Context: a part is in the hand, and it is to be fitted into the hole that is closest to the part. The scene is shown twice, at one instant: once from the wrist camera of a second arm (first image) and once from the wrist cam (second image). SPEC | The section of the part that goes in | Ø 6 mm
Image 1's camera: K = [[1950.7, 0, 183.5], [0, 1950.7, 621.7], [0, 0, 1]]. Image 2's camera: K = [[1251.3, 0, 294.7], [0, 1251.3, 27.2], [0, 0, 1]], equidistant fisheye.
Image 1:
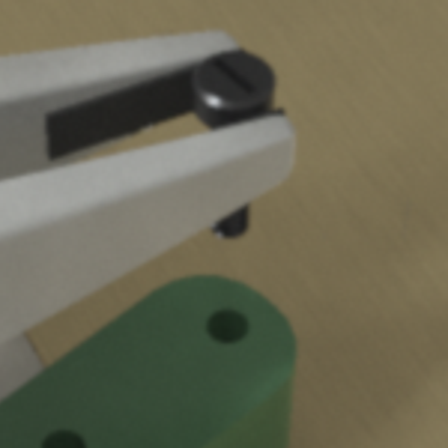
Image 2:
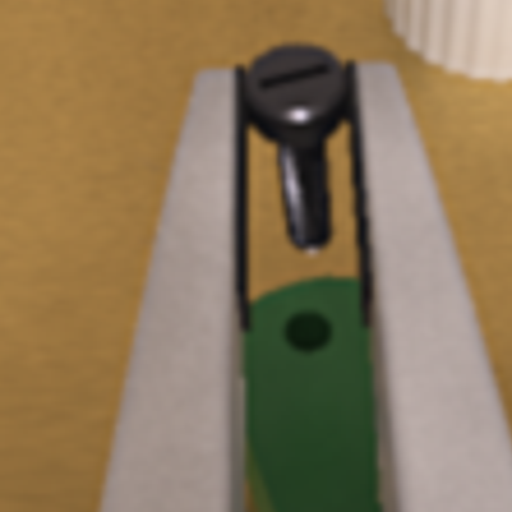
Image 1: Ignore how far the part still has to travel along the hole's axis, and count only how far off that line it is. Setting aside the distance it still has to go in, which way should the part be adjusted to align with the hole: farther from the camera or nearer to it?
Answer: Farther

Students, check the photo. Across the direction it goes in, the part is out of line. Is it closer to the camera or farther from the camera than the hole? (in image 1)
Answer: Closer
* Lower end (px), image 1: (229, 225)
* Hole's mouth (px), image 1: (227, 326)
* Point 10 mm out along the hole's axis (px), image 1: (228, 285)
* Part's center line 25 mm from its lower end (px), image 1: (233, 96)
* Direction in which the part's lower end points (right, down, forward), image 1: [0.00, 0.53, 0.85]
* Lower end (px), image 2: (310, 234)
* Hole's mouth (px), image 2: (308, 331)
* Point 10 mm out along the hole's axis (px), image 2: (306, 293)
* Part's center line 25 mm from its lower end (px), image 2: (296, 99)
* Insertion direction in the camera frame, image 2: [0.03, 0.70, 0.71]
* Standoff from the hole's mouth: 24.9 mm
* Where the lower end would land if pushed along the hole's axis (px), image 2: (313, 335)
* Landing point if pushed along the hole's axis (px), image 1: (225, 331)
